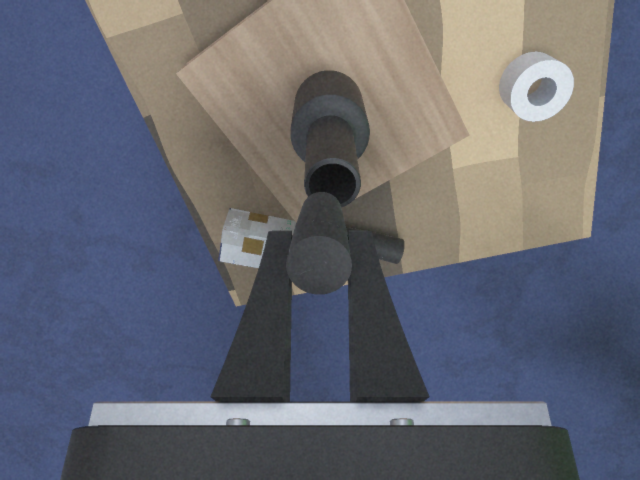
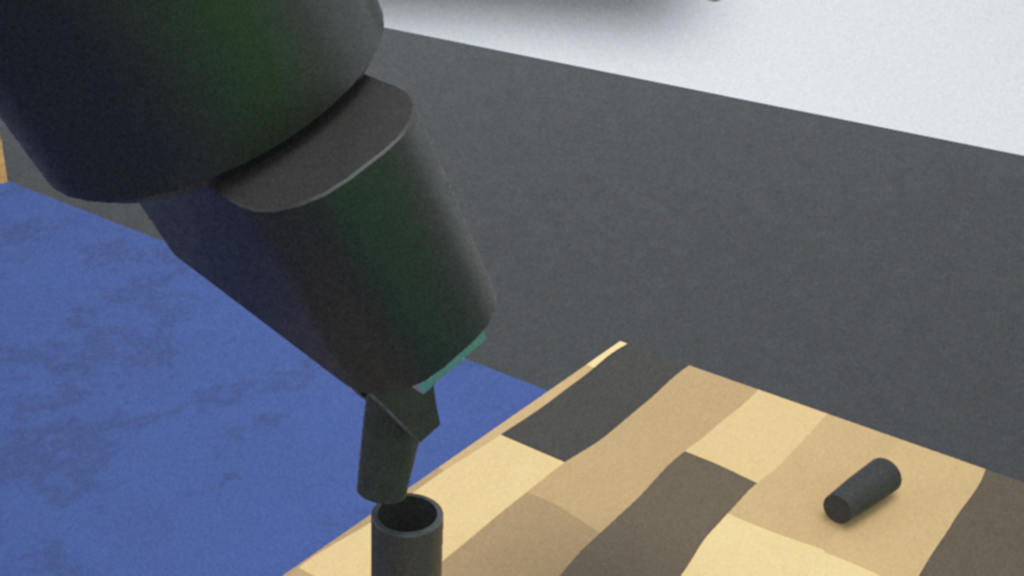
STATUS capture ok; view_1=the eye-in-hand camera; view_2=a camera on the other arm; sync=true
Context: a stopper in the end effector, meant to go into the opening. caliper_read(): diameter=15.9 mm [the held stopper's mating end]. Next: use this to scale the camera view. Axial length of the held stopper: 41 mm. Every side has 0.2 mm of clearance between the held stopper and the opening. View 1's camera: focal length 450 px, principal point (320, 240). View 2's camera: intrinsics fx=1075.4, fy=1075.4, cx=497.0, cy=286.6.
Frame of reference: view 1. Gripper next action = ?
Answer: Swing the stopper's tail end 11° away from the viewer, pivoting on its tip. Move the stopper 4.0 mm to the right and 5.8 mm toward the viewer. Then slide it straight in.
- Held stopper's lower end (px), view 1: (321, 210)
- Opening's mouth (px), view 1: (332, 185)
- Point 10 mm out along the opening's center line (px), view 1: (333, 199)
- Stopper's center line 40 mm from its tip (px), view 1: (319, 263)
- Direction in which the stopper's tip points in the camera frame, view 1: [0.02, -0.40, 0.92]
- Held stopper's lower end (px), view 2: (381, 491)
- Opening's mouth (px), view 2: (407, 513)
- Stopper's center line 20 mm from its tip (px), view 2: (392, 424)
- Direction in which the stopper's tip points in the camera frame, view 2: [-0.18, 0.94, 0.28]
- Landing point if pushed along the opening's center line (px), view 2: (381, 514)
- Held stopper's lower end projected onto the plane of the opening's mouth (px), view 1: (321, 200)
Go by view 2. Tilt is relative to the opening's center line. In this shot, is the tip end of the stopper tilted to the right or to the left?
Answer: It's tilted to the left.
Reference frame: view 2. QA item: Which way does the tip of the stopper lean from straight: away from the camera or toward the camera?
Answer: The tip leans 7° toward the camera.
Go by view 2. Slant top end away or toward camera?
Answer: toward
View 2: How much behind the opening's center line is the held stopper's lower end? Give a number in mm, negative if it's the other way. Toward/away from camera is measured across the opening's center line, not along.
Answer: -0.3
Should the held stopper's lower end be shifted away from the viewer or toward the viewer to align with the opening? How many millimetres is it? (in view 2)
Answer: Away, 0.3 mm
